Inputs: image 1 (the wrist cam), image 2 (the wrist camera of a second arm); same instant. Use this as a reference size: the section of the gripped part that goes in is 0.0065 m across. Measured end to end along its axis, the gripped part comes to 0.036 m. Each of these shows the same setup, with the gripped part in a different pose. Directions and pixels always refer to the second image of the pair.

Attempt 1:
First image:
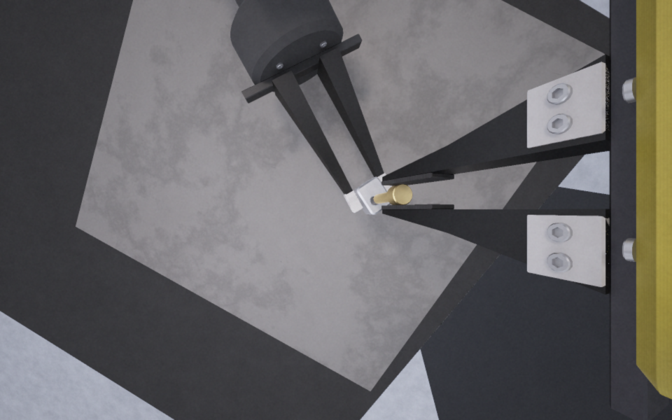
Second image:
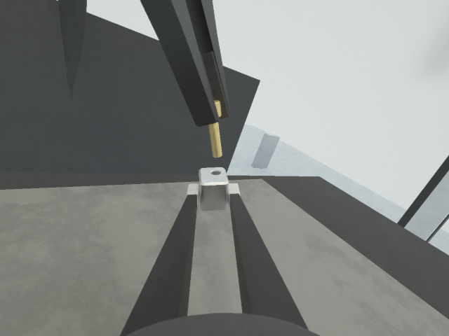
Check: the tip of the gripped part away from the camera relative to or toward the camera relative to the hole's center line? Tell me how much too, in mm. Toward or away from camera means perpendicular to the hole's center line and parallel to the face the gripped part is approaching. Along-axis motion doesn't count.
Toward, 1 mm

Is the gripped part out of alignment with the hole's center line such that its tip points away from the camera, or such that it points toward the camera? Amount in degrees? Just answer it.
Toward, 2°
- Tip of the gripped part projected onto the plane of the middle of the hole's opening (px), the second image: [217, 173]

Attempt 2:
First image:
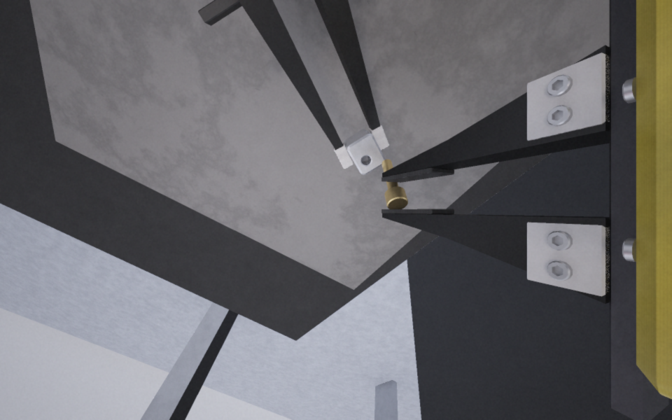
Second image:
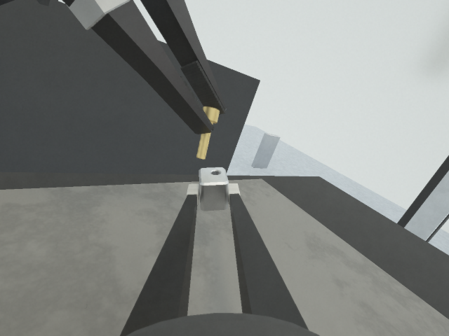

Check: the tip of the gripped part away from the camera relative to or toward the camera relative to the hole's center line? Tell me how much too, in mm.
Away, 5 mm

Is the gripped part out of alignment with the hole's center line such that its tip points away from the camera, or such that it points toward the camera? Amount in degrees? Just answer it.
Toward, 23°
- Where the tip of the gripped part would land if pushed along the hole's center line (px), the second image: [201, 169]

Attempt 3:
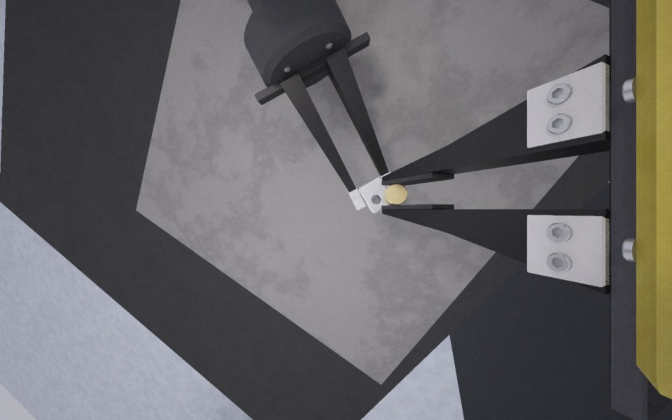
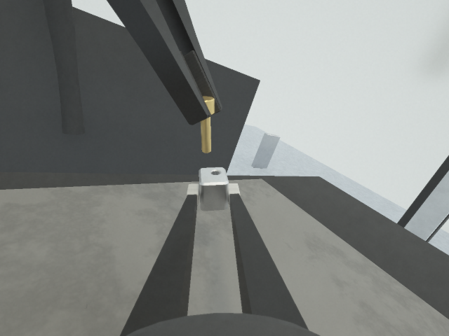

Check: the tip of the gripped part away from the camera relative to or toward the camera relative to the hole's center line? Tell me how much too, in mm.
Away, 3 mm

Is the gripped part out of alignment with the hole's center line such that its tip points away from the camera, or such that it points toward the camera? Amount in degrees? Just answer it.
Away, 3°
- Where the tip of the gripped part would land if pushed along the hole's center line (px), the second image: [207, 170]

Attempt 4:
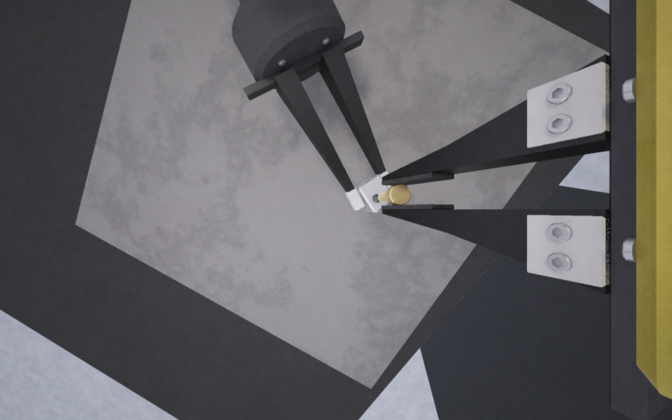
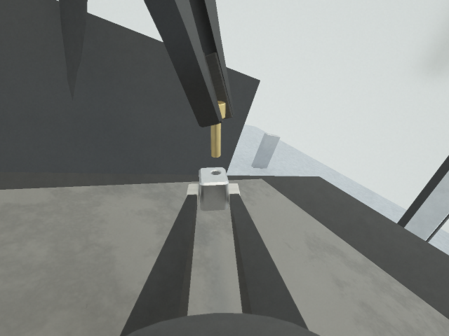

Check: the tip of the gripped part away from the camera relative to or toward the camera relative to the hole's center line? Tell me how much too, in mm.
0 mm

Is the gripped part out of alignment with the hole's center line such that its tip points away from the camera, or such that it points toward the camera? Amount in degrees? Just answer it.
0°
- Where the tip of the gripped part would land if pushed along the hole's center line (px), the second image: [215, 172]

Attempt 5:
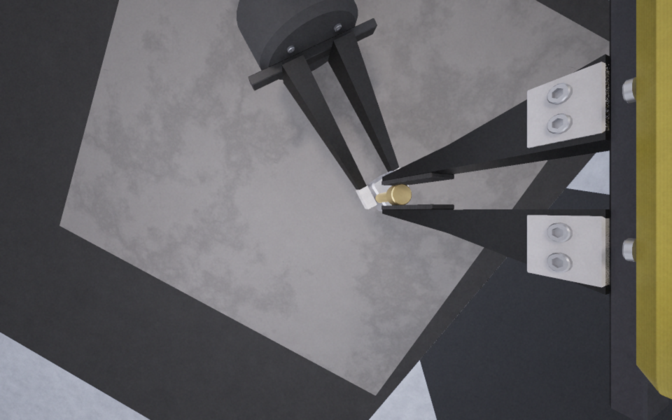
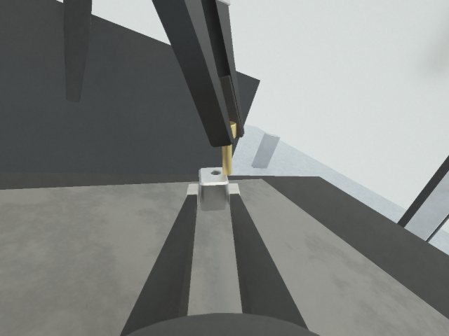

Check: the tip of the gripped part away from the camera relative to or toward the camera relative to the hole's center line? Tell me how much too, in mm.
Toward, 2 mm

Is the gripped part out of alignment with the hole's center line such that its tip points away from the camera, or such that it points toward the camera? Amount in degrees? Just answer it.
0°
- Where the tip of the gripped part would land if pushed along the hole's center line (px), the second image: [227, 174]

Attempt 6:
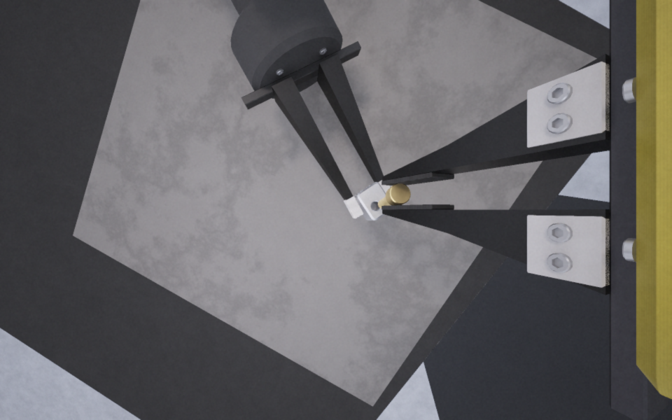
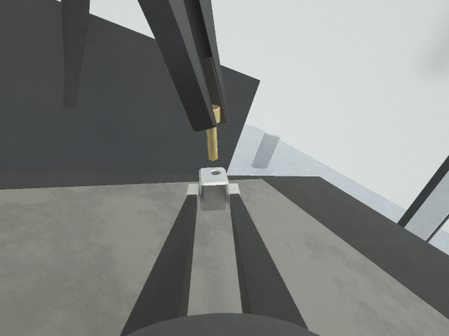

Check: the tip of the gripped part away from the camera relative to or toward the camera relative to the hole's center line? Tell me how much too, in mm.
0 mm

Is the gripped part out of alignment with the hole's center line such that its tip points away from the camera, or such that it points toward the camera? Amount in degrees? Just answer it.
Away, 5°
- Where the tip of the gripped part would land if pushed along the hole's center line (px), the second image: [213, 172]
